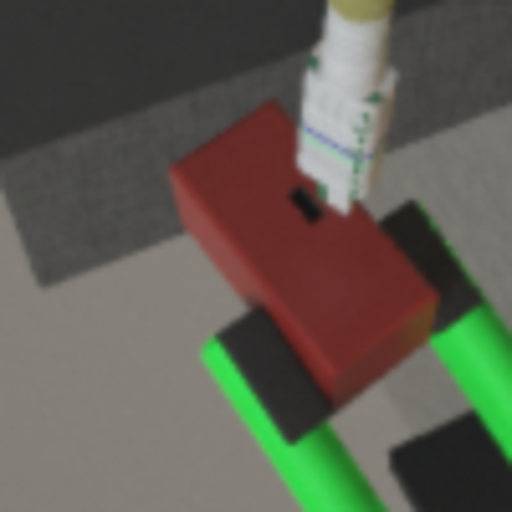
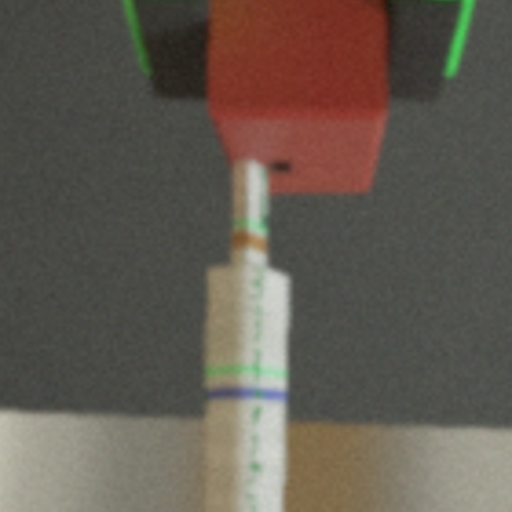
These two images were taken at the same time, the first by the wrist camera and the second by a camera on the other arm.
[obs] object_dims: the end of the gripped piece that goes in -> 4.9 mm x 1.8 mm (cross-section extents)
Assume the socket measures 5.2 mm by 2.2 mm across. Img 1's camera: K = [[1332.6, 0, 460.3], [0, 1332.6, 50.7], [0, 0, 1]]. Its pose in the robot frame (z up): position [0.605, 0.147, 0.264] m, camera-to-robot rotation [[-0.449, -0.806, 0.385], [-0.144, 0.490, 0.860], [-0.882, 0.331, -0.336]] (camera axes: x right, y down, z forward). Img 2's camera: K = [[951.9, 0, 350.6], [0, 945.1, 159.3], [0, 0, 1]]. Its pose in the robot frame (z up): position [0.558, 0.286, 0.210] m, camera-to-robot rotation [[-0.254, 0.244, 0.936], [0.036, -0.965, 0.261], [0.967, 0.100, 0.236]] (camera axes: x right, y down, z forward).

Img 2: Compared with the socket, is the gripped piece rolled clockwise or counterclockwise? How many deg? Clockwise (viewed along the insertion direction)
Unclear from this view: probably between 14° counterclockwise and 49° counterclockwise. A closer look or another angle would help.
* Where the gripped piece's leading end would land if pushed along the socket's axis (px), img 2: [251, 163]
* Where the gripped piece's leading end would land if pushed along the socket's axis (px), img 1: [335, 201]
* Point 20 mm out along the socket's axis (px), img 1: [304, 142]

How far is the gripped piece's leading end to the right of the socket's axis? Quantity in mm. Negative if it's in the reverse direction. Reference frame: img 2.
-3.5

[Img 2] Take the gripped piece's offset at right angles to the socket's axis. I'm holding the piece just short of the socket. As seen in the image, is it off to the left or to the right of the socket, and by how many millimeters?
To the left, 3.5 mm

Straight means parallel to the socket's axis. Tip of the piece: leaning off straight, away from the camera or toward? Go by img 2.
Away

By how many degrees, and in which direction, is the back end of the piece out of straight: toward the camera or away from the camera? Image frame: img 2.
3°, toward the camera
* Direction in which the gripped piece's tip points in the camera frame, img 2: [-0.01, -0.96, 0.29]
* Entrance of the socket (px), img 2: [280, 167]
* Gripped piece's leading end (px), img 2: [251, 165]
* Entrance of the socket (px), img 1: [306, 204]
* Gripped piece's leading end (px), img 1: [335, 200]
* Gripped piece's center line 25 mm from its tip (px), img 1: [344, 127]
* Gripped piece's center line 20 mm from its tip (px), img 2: [247, 337]
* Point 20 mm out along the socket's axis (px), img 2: [280, 336]
